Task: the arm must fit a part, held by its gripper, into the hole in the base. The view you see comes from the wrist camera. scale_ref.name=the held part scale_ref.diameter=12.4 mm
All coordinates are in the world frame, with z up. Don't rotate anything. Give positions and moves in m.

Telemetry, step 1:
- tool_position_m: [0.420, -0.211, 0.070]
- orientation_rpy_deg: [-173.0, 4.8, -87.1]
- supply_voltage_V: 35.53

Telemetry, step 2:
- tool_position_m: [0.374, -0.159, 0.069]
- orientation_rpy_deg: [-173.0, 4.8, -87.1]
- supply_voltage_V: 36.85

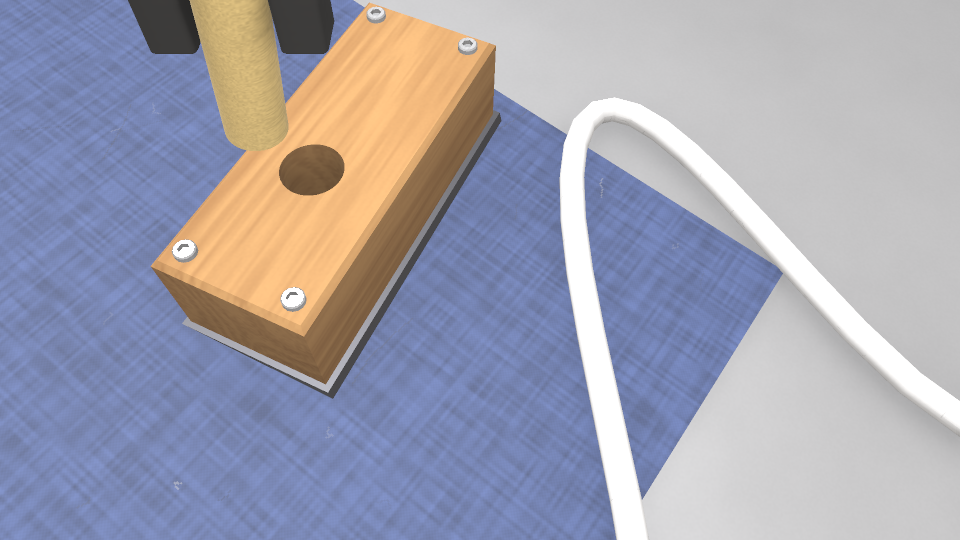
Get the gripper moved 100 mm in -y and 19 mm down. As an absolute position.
[0.374, -0.259, 0.050]

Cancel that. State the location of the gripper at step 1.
[0.420, -0.211, 0.070]
